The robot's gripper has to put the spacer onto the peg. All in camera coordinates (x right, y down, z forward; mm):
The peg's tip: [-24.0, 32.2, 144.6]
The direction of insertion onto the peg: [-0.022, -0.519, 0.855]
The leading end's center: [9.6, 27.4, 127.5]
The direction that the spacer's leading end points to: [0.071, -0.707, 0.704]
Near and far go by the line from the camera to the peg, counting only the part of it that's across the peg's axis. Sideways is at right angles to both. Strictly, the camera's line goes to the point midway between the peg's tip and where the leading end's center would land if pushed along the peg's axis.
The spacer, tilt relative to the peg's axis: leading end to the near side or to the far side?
Near side
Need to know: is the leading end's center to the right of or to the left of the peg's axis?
Right
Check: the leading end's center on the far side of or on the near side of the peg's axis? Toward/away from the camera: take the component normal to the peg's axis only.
Near side
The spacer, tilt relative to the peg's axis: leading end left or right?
Right
